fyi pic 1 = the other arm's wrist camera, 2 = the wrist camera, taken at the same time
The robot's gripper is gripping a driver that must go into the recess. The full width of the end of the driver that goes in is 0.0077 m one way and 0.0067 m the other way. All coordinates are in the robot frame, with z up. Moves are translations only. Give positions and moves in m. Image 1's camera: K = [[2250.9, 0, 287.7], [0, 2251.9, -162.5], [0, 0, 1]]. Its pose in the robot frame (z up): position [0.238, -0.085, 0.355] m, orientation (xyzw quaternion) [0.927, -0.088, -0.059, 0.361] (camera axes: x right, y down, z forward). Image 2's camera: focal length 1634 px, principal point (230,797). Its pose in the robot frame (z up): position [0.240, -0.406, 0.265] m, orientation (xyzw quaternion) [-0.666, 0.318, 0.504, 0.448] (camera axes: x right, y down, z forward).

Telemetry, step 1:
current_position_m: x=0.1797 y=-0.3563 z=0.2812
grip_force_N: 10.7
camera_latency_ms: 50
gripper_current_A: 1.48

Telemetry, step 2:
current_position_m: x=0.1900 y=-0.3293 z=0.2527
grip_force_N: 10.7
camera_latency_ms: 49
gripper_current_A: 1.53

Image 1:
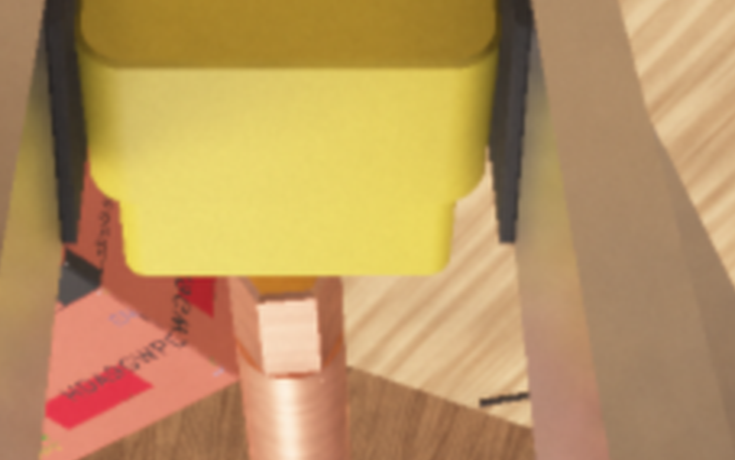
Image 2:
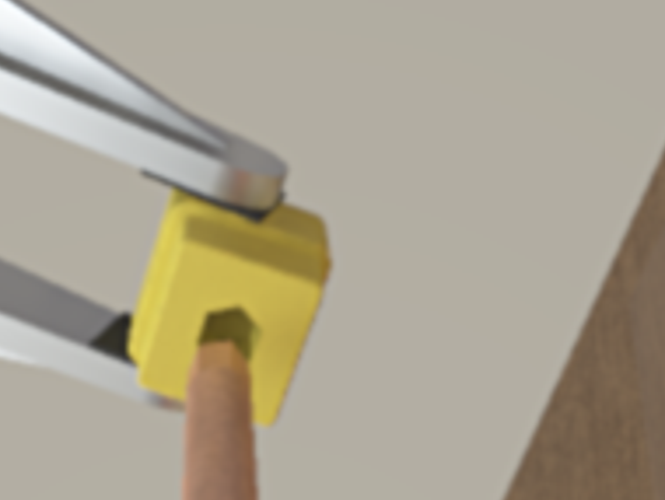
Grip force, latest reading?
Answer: 10.7 N
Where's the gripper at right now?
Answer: x=0.1900 y=-0.3293 z=0.2527
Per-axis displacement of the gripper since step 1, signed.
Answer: x=0.0103 y=0.0270 z=-0.0285
